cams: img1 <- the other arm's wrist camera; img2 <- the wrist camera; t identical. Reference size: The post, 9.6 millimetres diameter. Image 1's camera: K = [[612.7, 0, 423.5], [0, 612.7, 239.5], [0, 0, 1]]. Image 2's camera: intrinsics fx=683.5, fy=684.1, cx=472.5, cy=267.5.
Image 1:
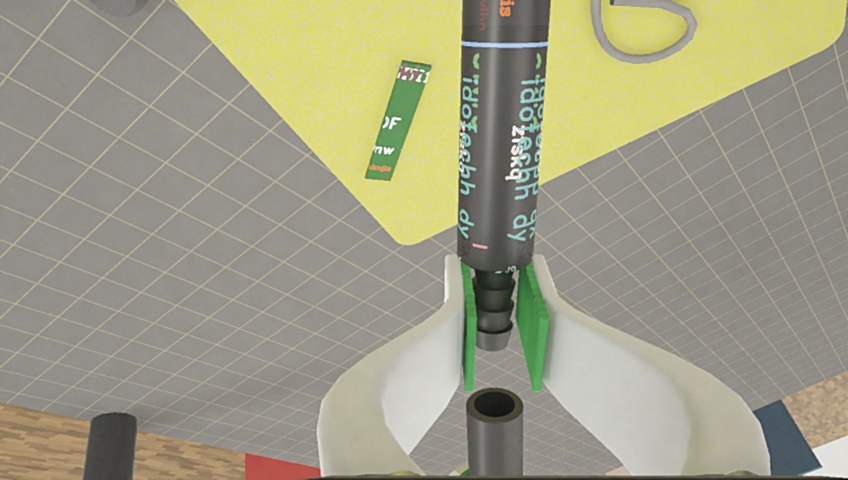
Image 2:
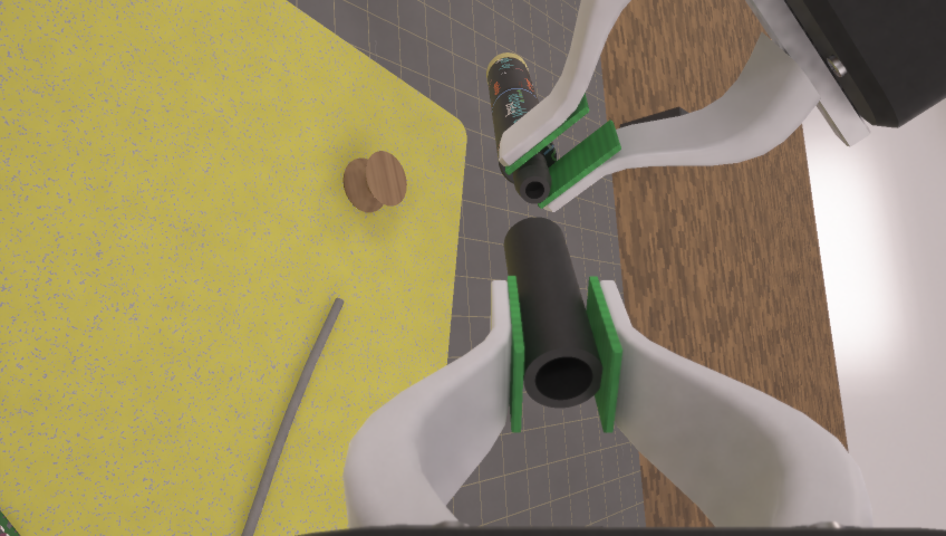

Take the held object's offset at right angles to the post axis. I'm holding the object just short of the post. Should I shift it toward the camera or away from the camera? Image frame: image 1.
I should shift it toward the camera.
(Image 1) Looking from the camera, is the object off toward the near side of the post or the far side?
Far side
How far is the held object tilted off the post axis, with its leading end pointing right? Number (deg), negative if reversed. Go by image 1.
-3.2
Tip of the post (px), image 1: [490, 342]
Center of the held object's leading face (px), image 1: [494, 404]
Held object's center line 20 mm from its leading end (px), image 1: [495, 468]
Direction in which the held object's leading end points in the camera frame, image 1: [-0.06, -0.92, -0.38]
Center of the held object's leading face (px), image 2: [534, 243]
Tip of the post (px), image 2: [534, 190]
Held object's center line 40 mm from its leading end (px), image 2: [559, 359]
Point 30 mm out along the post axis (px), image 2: [548, 246]
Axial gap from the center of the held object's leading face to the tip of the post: 19.6 mm
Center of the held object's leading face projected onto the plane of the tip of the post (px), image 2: [526, 206]
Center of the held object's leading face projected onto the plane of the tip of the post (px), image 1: [497, 332]
